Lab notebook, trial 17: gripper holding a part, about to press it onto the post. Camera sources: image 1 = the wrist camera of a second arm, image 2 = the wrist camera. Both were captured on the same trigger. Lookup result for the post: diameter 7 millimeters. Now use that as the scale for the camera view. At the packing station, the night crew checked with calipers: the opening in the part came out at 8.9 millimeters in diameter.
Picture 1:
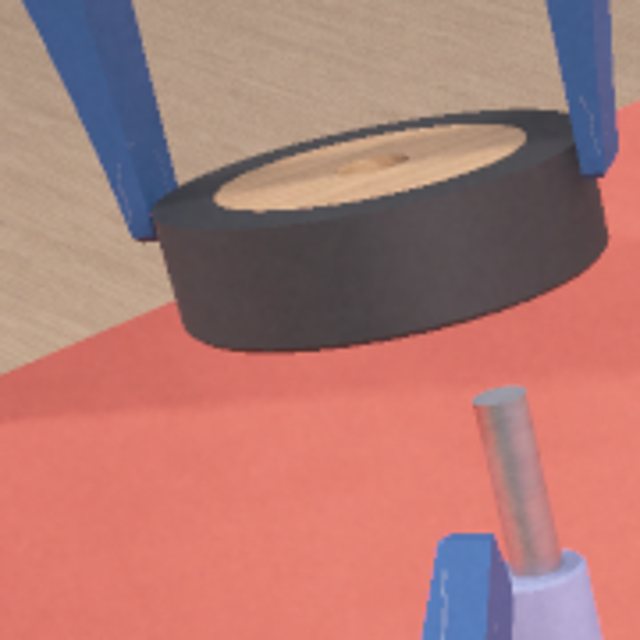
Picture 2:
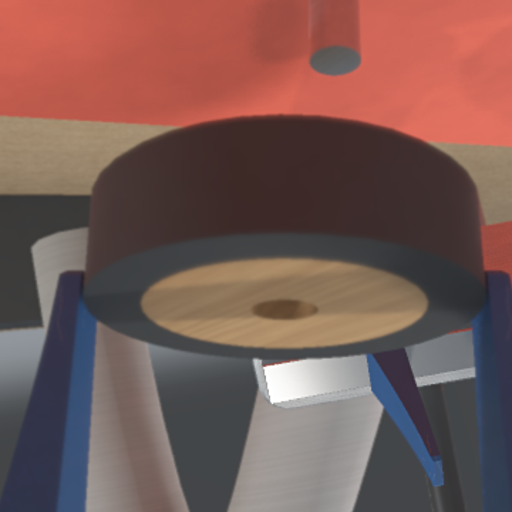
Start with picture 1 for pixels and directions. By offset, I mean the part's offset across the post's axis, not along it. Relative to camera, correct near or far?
Far
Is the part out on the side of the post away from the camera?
No
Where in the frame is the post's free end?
(499, 395)
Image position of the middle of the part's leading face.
(399, 282)
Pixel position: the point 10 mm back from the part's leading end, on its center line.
(380, 201)
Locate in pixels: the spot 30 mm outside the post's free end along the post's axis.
(447, 163)
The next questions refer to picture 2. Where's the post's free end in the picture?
(335, 61)
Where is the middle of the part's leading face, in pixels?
(284, 209)
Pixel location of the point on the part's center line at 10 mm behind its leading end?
(284, 278)
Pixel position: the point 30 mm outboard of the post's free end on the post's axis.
(340, 269)
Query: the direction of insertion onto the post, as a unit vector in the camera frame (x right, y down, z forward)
[0.00, -0.94, 0.33]
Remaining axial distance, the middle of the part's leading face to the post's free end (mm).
18 mm
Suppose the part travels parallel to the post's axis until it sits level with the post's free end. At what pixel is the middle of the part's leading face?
(284, 93)
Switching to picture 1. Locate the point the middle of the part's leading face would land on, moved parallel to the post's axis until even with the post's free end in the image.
(433, 424)
